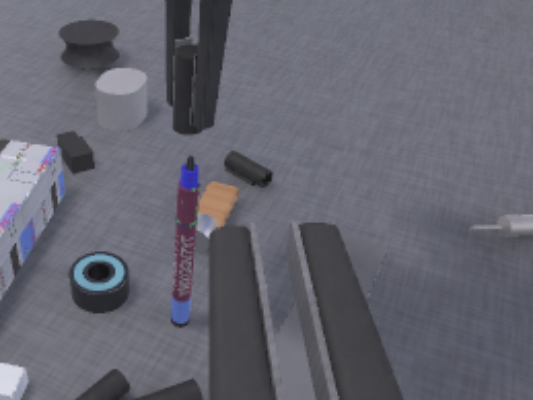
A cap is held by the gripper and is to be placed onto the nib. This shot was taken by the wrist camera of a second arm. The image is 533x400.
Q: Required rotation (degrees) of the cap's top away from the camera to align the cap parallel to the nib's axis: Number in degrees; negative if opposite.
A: 0

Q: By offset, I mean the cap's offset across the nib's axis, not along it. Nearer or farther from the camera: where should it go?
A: nearer

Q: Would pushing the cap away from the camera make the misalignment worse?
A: Yes
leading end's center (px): [187, 127]
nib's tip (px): [190, 157]
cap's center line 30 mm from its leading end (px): [191, 62]
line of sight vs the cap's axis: 59°
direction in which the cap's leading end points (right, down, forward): [0.02, 0.76, 0.65]
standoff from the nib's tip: 11.7 mm
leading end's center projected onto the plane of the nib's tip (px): [186, 149]
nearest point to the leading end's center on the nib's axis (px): [192, 134]
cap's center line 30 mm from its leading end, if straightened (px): [191, 62]
